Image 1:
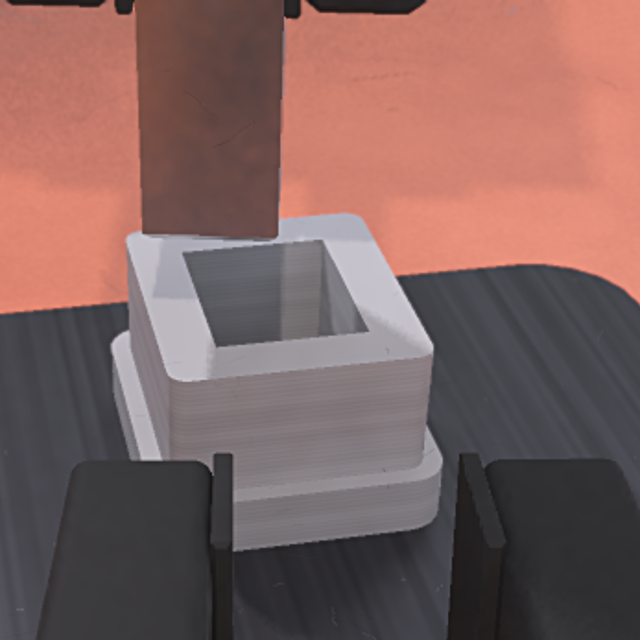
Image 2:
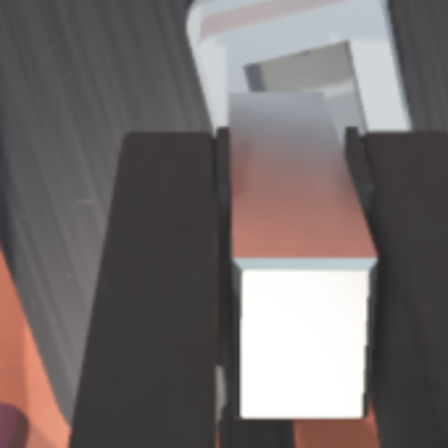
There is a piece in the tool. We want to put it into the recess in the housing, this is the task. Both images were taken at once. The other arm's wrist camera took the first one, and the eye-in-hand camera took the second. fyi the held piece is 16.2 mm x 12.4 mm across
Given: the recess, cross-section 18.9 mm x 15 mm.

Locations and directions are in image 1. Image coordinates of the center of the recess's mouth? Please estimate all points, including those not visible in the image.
[272, 290]
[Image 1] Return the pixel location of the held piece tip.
[215, 203]
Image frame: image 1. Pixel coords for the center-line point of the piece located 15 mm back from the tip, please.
[215, 51]
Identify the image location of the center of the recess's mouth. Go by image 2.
[310, 115]
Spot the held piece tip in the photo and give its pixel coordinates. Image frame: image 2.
[274, 149]
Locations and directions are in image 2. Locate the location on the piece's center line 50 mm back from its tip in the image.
[302, 335]
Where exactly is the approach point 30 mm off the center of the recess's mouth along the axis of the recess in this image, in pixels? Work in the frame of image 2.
[331, 195]
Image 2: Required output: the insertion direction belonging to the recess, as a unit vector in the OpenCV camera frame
[0.00, -0.37, 0.93]
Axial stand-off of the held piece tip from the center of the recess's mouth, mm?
10.1 mm
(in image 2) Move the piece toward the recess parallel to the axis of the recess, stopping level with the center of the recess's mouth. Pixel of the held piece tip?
[270, 125]
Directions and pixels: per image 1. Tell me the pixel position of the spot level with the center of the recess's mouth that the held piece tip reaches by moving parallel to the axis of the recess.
[215, 295]
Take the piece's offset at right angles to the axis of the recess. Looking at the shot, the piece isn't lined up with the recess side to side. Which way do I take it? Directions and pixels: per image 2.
Right
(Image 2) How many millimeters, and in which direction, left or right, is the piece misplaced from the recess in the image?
5.8 mm, left
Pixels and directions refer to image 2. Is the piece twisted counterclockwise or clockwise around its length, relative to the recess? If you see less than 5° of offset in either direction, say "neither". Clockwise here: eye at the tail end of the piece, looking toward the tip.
clockwise
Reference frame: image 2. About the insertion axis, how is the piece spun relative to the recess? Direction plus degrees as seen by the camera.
CW 14°
